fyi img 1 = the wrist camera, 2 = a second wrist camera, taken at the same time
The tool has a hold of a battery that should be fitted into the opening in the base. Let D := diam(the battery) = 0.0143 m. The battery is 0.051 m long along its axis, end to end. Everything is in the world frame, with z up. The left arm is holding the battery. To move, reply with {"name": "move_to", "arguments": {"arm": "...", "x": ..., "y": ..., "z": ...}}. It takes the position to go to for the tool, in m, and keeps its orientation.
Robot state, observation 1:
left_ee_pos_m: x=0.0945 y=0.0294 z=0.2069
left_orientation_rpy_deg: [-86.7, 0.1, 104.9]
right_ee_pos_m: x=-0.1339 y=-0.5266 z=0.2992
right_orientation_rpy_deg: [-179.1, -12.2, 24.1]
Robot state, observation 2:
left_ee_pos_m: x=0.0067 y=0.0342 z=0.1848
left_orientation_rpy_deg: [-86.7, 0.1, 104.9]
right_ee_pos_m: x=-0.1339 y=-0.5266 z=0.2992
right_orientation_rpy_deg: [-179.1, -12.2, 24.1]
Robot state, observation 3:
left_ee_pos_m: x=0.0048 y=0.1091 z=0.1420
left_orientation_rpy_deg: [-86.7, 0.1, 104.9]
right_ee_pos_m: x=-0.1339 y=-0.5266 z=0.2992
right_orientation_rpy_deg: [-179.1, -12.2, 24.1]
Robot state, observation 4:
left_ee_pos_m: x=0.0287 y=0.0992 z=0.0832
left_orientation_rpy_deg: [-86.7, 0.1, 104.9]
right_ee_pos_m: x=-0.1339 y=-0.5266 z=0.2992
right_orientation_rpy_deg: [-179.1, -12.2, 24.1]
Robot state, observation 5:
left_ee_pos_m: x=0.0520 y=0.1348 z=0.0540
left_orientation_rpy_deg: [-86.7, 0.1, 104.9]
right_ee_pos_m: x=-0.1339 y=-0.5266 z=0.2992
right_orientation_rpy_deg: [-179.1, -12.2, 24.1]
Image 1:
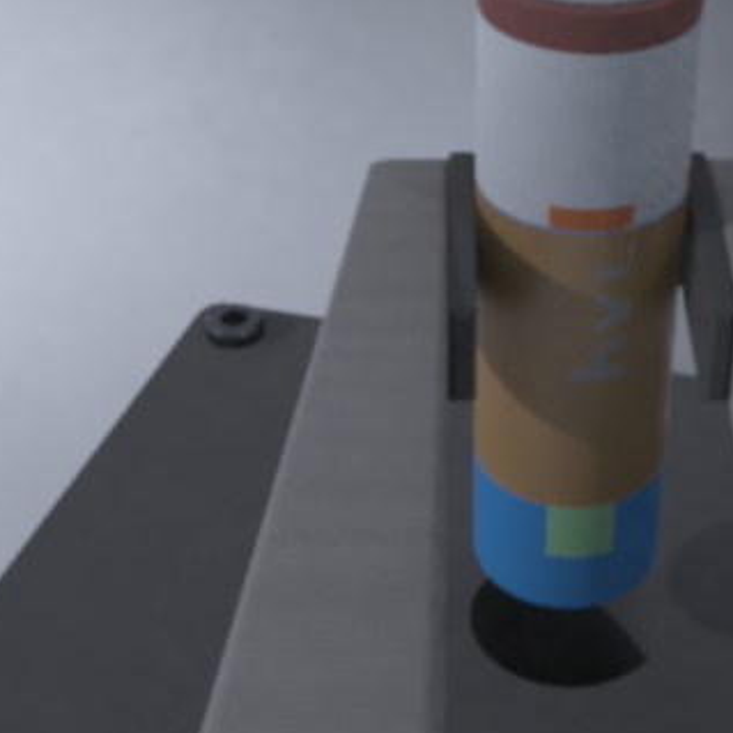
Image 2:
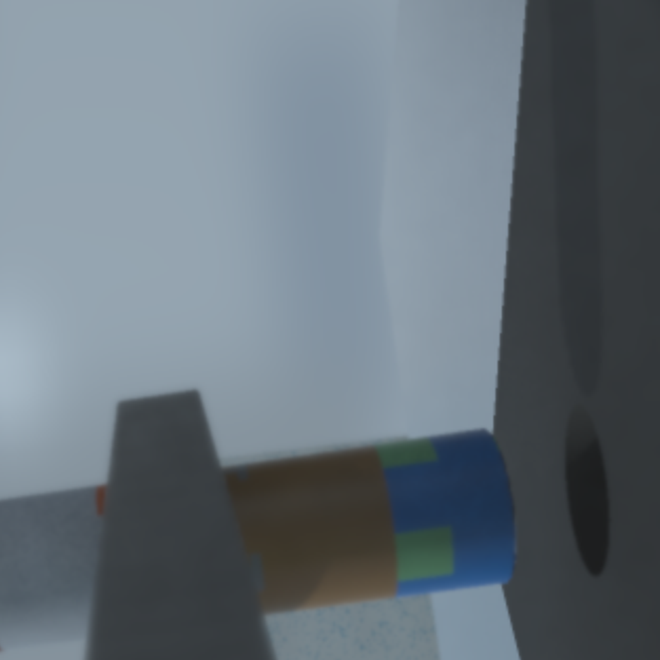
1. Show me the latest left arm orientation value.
[-86.7, 0.1, 104.9]
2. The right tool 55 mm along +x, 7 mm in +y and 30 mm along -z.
{"name": "move_to", "arguments": {"arm": "right", "x": -0.0789, "y": -0.5196, "z": 0.2692}}
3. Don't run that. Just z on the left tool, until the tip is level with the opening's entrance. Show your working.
Now at x=0.0520 y=0.1348 z=0.0540
Move by x=0.0000 y=0.0000 z=-0.0078
x: 0.0520 + 0.0000 = 0.0520
y: 0.1348 + 0.0000 = 0.1348
z: 0.0540 - 0.0078 = 0.0462
Answer: {"name": "move_to", "arguments": {"arm": "left", "x": 0.0520, "y": 0.1348, "z": 0.0462}}
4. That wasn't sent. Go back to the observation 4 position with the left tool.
{"name": "move_to", "arguments": {"arm": "left", "x": 0.0287, "y": 0.0992, "z": 0.0832}}
